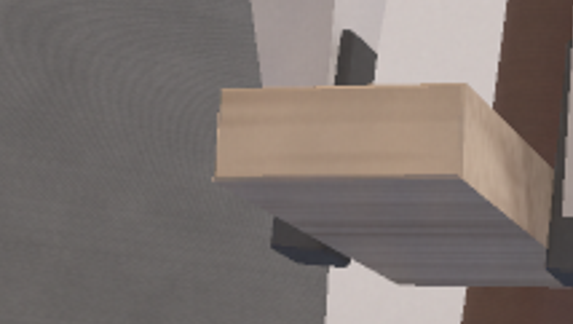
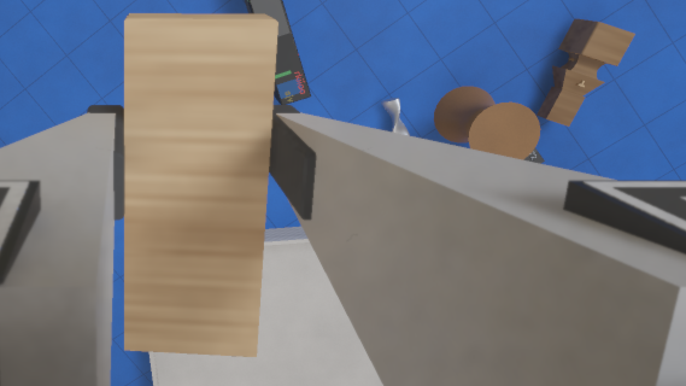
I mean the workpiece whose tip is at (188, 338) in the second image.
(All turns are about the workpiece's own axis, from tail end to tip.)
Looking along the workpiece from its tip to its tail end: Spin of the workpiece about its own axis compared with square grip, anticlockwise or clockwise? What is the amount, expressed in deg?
anticlockwise, 4.2 degrees
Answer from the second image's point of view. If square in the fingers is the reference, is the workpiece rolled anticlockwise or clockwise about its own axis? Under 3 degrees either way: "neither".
clockwise
